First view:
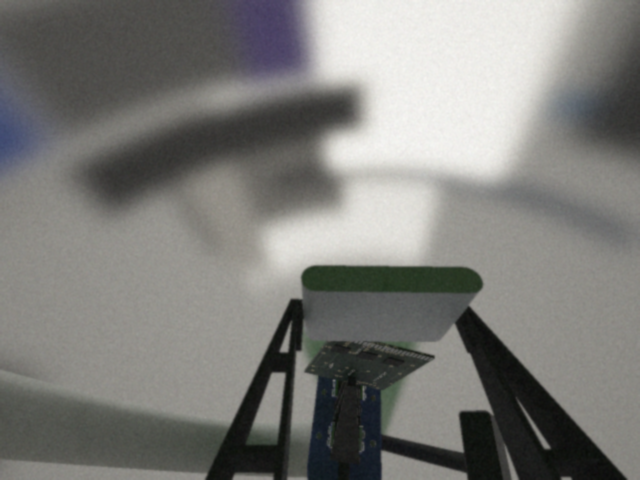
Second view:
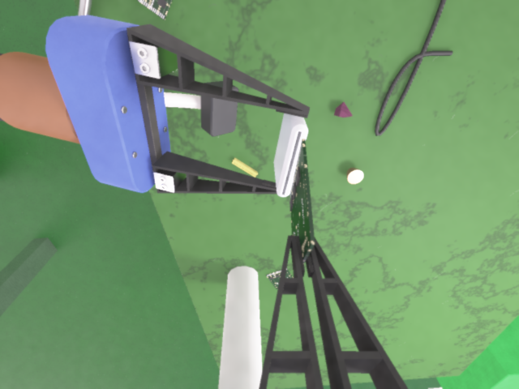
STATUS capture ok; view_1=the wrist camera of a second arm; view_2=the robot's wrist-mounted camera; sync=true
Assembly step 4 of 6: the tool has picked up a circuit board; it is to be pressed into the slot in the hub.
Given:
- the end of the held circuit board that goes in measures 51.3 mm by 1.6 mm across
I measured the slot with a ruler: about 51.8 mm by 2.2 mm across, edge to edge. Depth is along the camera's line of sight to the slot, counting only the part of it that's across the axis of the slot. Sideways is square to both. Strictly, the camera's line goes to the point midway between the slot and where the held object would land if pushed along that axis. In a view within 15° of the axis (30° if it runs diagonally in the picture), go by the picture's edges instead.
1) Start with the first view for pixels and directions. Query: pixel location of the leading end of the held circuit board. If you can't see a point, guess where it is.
(385, 344)
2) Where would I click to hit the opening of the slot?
(373, 332)
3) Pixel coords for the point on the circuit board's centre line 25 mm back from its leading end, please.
(365, 362)
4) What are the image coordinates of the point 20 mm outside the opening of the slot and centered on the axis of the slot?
(367, 349)
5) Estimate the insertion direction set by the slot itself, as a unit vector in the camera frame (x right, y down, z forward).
[0.01, -0.65, -0.76]
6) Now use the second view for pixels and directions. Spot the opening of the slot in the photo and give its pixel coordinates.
(290, 166)
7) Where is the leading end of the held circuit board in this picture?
(296, 169)
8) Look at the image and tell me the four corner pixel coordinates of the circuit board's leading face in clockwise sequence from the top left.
(301, 139), (304, 139), (292, 192), (290, 192)
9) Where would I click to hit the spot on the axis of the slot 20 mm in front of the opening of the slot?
(294, 185)
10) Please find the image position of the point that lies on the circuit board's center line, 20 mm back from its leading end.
(298, 196)
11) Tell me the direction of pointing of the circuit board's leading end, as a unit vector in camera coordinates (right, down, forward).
[0.04, -0.83, 0.55]
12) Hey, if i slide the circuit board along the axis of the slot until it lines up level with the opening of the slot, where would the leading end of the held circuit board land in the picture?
(293, 157)
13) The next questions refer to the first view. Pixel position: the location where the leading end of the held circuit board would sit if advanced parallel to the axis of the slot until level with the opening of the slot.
(391, 332)
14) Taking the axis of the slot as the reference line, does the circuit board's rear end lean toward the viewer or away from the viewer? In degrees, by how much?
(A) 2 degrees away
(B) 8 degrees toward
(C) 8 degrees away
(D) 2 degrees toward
B
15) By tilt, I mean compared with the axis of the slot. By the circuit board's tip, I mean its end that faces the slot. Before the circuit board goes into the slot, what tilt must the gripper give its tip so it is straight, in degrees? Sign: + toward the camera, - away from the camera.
+8°
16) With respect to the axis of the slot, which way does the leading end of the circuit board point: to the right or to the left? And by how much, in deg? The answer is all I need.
13 degrees right
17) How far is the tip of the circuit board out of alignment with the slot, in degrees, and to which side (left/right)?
13 degrees, right
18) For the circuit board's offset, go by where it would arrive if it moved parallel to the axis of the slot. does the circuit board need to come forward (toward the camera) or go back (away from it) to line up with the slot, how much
forward, 3.7 mm
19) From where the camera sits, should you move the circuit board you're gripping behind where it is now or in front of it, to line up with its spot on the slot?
In front
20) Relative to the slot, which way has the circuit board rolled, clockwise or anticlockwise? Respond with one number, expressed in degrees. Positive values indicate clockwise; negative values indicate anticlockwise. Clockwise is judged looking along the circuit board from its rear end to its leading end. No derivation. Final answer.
-7
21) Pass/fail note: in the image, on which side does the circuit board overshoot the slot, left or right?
Right
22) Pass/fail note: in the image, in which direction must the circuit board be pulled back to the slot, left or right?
Left
